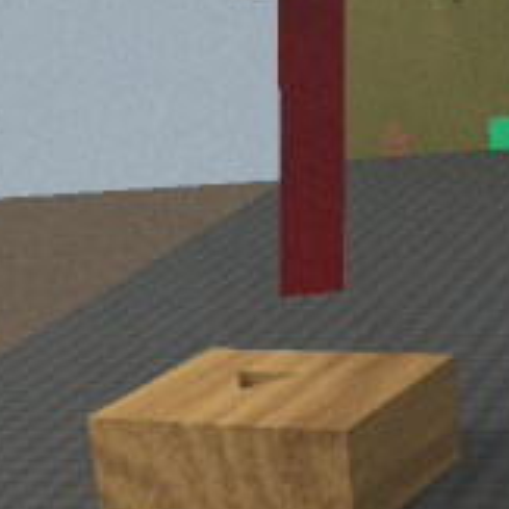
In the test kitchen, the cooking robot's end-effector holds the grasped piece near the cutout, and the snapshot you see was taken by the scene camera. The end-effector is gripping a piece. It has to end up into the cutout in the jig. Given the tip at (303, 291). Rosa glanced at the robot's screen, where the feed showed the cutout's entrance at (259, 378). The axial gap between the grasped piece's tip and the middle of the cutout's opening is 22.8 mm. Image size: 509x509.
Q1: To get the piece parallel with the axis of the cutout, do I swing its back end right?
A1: no
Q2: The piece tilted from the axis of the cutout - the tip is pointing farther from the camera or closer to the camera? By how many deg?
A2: closer, 4°
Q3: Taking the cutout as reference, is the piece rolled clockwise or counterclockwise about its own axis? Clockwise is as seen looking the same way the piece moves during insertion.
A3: clockwise
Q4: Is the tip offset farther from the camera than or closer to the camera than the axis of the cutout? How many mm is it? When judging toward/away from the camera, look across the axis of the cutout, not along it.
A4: Hard to tell from this view: somewhere between 1 mm closer and 15 mm farther. A closer look or another angle would help.
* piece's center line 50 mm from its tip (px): (303, 125)
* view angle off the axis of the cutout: 75°
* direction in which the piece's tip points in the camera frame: [0.05, 0.96, 0.29]
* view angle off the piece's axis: 81°
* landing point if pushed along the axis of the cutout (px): (310, 362)
